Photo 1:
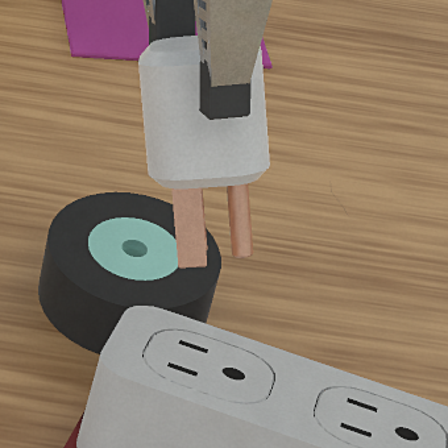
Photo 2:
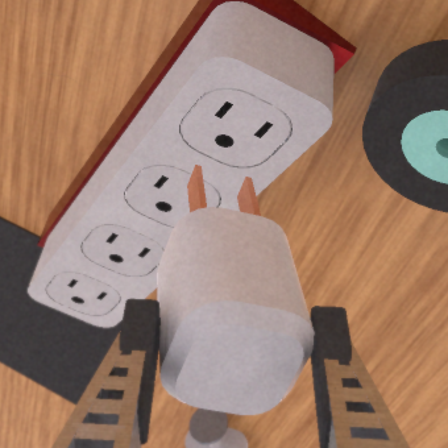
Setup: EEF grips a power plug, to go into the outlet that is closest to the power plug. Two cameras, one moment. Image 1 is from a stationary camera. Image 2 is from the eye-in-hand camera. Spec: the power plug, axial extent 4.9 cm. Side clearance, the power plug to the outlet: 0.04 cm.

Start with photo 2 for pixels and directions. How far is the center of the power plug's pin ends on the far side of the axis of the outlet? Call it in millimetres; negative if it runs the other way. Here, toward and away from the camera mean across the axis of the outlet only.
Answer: -7
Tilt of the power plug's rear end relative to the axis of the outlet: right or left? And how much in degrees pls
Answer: right, 12.2°
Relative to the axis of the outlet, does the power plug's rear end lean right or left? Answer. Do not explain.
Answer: right
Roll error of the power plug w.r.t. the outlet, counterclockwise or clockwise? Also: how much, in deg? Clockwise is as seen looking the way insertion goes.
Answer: counterclockwise, 10.1°
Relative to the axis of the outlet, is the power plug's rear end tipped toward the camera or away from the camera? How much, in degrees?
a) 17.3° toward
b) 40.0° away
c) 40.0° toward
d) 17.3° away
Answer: a
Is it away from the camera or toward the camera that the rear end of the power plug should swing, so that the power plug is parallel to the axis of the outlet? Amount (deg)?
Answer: away, 17.3°
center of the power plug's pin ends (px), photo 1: [216, 257]
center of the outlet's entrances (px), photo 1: [209, 365]
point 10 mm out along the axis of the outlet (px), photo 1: [220, 327]
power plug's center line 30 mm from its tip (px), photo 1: [205, 126]
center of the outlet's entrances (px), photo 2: [234, 130]
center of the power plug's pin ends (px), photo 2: [212, 197]
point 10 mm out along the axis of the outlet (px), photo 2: [229, 157]
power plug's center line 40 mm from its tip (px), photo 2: [232, 331]
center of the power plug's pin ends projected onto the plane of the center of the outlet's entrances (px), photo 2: [228, 112]
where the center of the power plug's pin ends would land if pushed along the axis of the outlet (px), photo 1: [183, 366]
